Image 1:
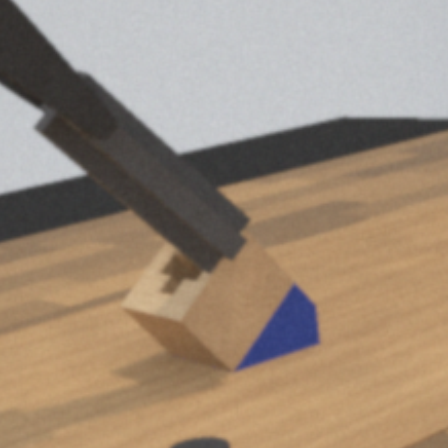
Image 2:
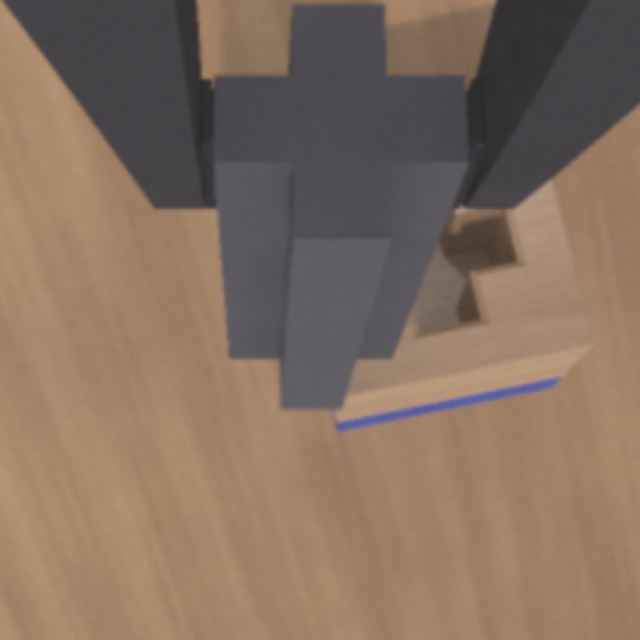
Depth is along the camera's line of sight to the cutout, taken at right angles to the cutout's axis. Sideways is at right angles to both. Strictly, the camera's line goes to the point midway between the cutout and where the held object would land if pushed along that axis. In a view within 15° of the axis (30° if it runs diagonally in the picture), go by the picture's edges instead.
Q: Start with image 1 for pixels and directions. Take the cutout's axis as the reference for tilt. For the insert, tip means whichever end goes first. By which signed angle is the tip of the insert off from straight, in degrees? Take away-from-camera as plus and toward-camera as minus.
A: -3°
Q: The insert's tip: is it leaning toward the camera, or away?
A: toward
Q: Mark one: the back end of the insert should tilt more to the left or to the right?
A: right
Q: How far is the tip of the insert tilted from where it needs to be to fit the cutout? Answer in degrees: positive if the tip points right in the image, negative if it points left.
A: +5°
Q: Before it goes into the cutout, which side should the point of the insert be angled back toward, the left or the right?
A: It should be angled back toward the left.
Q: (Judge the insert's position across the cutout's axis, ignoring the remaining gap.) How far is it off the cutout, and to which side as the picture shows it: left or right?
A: 15.9 mm to the right
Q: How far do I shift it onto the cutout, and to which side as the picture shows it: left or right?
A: 15.9 mm to the left
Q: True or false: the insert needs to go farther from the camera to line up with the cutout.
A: True
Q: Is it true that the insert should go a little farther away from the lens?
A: Yes
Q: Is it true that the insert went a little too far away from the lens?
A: No
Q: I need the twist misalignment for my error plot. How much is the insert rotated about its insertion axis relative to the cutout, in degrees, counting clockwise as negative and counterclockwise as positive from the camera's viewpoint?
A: -11°
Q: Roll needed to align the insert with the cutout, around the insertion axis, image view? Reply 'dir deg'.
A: ccw 11
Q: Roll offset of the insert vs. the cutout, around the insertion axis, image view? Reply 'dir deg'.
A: cw 11
